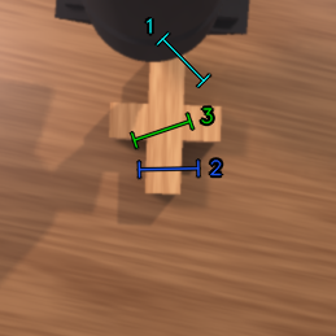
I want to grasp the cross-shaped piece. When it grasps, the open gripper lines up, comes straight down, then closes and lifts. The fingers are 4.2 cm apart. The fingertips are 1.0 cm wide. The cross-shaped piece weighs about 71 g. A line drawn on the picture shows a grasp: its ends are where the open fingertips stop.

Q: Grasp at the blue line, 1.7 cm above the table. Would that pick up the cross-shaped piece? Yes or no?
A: Yes
